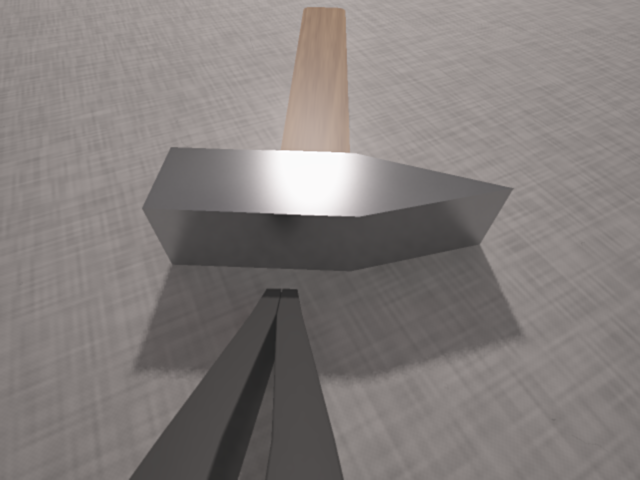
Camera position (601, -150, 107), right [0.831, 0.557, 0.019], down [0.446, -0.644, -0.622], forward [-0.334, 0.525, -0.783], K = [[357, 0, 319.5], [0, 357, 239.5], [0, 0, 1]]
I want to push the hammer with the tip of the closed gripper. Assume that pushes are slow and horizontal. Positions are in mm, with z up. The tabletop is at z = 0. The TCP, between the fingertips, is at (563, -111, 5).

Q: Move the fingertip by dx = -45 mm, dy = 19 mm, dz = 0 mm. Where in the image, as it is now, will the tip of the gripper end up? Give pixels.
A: (219, 209)

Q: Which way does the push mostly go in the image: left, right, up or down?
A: up

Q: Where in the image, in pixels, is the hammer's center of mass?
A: (303, 197)

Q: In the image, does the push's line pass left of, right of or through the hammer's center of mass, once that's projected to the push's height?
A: Left of it

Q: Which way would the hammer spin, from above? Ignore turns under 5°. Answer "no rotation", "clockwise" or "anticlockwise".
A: clockwise

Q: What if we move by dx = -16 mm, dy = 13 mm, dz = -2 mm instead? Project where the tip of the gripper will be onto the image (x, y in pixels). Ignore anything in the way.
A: (270, 258)
